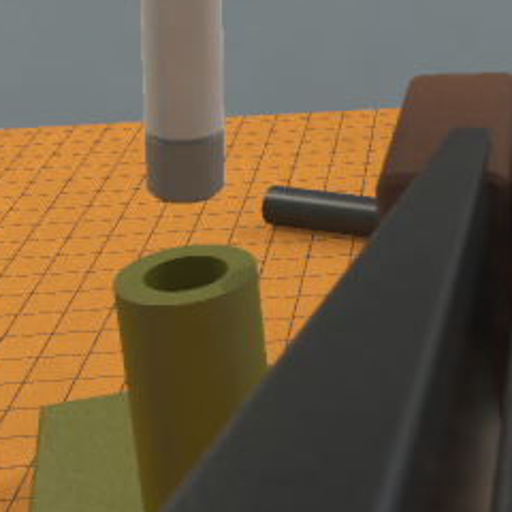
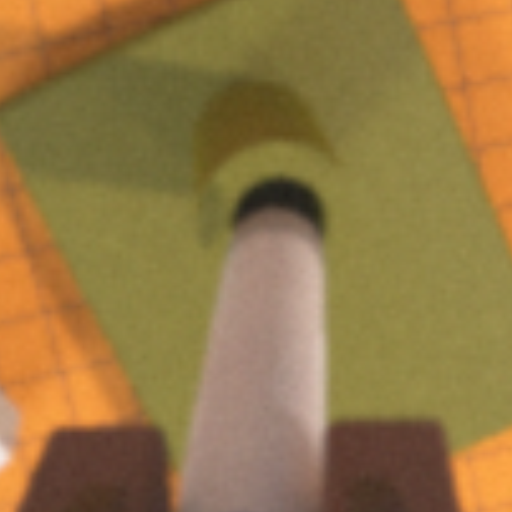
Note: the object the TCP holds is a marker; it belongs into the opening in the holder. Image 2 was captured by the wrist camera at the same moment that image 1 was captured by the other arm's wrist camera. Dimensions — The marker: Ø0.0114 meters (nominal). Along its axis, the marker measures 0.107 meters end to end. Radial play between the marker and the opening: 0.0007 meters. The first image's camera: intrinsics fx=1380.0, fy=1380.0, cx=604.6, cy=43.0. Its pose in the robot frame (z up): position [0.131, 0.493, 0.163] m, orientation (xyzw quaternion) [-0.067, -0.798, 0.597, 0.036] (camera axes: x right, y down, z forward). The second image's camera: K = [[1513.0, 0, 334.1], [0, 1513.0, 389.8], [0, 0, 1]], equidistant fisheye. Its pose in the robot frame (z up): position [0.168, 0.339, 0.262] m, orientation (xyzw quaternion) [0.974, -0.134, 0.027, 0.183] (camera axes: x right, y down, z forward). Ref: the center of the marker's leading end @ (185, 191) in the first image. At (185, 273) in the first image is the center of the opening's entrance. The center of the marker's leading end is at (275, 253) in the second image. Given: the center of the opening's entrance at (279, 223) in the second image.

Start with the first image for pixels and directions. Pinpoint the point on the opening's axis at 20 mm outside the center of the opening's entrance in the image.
(171, 153)
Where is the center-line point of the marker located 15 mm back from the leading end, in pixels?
(183, 99)
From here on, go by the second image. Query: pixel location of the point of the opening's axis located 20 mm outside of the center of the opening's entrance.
(290, 263)
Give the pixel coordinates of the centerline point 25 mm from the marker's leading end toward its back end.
(269, 315)
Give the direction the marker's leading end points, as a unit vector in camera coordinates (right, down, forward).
[-0.01, -0.35, 0.94]
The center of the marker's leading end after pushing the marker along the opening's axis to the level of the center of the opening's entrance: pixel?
(268, 226)
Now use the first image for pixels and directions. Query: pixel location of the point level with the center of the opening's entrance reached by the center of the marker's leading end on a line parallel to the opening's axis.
(195, 272)
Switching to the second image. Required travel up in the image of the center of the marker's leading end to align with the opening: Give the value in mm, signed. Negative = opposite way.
0.4
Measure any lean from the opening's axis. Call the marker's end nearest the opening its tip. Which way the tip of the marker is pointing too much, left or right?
It points too much to the right.
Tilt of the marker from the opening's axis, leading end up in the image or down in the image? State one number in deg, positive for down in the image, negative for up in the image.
0
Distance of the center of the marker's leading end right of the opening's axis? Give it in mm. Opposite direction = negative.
-1.4
